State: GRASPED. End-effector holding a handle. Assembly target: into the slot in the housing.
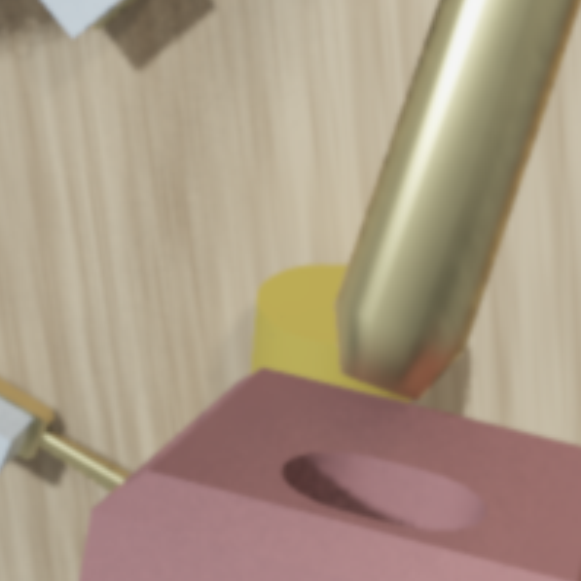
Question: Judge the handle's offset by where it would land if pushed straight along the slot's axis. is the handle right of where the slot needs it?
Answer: no
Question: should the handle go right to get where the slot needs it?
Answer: yes
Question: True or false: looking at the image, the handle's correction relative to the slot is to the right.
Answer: True
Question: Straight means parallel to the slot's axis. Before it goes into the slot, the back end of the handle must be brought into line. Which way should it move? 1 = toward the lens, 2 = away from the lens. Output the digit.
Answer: 1
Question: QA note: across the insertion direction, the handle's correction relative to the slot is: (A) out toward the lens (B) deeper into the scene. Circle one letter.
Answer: A
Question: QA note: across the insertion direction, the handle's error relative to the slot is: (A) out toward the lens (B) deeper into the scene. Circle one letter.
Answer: B
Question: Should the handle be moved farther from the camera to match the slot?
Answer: No
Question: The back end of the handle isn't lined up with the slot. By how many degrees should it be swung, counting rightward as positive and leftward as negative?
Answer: -8°
